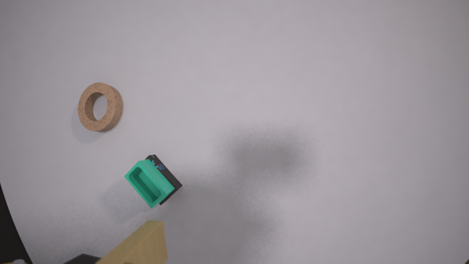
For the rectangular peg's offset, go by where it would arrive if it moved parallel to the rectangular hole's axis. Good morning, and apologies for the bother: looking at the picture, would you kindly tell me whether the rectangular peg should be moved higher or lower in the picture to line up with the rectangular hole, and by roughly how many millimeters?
Higher, by 21.1 mm
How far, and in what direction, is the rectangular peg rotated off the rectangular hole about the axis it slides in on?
42 degrees clockwise
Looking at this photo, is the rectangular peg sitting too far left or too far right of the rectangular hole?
It's sitting too far right.
